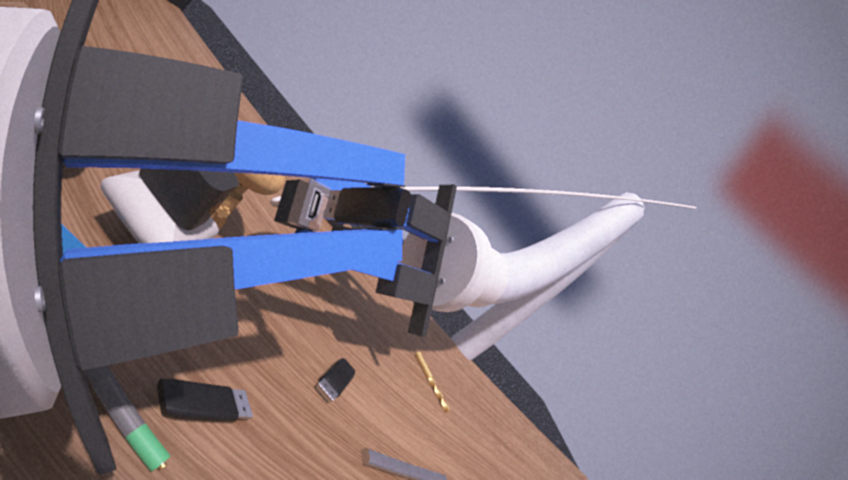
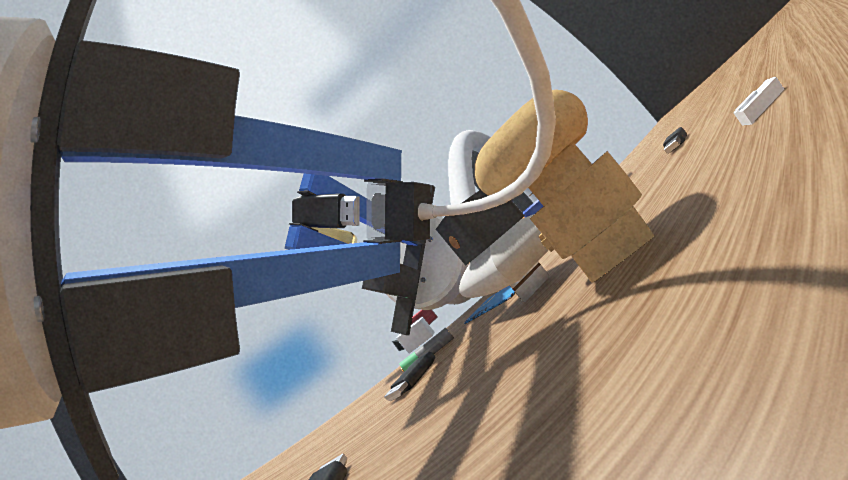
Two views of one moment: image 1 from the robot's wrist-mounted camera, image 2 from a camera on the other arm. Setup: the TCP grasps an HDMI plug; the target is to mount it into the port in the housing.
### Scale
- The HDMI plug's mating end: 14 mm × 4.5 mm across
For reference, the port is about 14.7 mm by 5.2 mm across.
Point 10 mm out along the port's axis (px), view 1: [327, 205]
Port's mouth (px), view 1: [315, 204]
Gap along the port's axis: 12 mm
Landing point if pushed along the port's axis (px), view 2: [376, 211]
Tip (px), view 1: [329, 205]
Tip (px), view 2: [356, 211]
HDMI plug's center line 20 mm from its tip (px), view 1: [358, 206]
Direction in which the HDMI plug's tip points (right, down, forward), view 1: [-0.83, -0.09, 0.54]
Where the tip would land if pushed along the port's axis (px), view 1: [315, 205]
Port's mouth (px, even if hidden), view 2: [376, 211]
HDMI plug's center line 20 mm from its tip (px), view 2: [327, 211]
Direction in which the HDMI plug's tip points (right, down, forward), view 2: [0.87, 0.05, -0.49]
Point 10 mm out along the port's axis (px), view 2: [359, 210]
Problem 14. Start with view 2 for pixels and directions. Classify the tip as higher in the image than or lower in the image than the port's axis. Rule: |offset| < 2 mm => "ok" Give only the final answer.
ok
